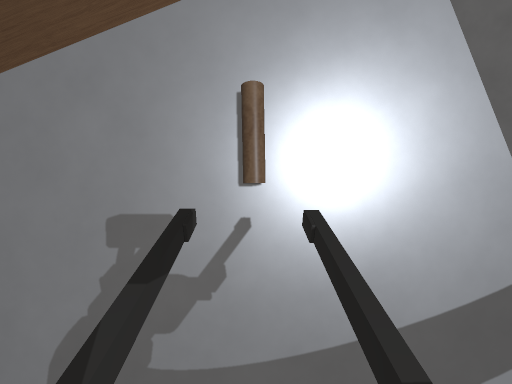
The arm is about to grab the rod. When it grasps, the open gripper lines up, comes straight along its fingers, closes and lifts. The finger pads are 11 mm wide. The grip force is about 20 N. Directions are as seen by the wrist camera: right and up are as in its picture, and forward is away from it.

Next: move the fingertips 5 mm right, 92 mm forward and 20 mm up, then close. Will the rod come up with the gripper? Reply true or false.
false

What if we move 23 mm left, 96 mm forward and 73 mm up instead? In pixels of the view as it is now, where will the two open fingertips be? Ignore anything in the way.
[198, 135] and [261, 137]

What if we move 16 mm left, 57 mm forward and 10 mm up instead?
[195, 197] and [270, 198]

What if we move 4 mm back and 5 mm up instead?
[194, 209] and [304, 210]

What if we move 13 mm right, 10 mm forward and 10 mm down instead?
[220, 230] and [319, 231]

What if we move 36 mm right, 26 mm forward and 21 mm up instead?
[254, 183] and [343, 184]

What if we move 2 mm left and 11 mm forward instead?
[198, 214] and [296, 216]

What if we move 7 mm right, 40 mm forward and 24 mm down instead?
[218, 241] and [300, 242]
